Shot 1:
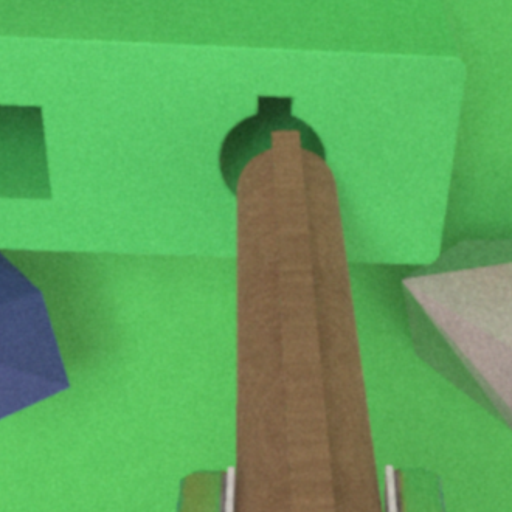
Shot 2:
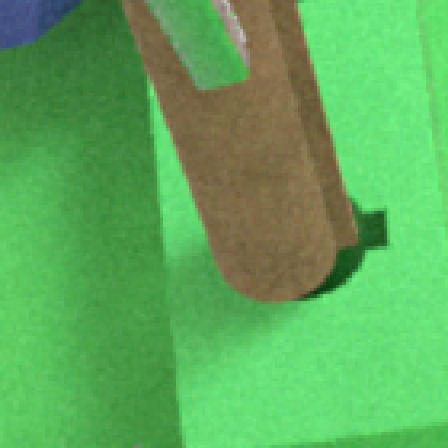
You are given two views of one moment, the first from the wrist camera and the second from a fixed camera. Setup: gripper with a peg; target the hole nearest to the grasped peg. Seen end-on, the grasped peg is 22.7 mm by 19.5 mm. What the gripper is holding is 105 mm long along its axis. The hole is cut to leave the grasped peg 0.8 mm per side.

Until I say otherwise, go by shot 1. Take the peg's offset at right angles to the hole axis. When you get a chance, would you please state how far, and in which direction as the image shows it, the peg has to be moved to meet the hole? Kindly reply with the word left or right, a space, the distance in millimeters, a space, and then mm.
left 2.9 mm
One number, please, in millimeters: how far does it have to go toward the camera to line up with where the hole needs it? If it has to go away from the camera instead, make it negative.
+3.9 mm
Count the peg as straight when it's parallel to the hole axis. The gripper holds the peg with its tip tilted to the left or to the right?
The tip is tilted to the left.
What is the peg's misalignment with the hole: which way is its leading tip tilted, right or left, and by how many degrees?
Left, 2 degrees
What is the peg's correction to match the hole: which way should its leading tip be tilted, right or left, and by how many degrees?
Right, 2 degrees
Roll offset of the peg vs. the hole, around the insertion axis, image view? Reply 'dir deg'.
ccw 4
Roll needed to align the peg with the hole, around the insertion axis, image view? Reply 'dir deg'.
cw 4
